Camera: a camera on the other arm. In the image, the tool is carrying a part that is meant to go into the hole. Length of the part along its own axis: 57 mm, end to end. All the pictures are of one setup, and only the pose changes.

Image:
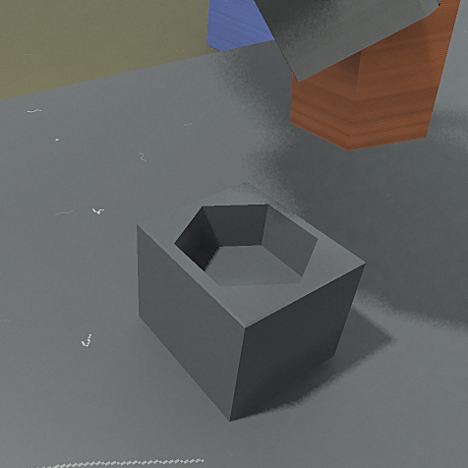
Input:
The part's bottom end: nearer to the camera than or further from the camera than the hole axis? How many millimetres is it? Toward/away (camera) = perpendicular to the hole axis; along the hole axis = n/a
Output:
further, 23.0 mm
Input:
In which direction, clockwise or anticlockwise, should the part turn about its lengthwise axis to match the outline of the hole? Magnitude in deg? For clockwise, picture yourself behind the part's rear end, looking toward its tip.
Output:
clockwise, 2°
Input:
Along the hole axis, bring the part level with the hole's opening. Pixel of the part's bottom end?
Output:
(336, 202)

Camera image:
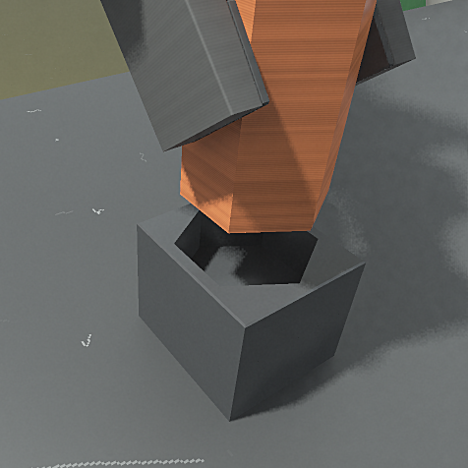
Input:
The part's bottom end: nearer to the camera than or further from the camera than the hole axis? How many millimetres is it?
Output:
nearer, 0.2 mm
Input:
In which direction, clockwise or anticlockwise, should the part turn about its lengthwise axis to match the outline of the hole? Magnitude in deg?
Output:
0°
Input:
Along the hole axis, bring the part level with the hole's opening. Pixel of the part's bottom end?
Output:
(247, 242)

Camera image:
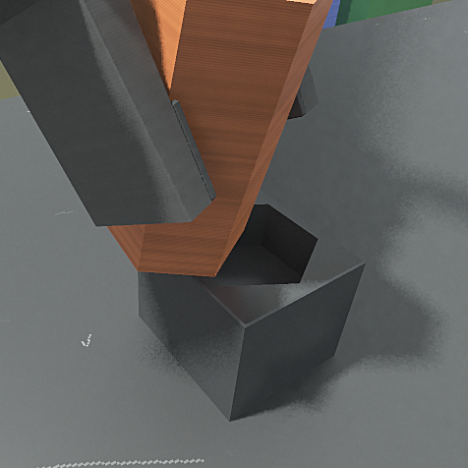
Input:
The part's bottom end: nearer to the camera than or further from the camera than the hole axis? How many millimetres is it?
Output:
nearer, 3.3 mm
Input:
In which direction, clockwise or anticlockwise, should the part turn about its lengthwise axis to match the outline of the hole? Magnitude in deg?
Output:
anticlockwise, 2°
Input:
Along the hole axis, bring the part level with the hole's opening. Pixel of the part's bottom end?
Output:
(173, 243)
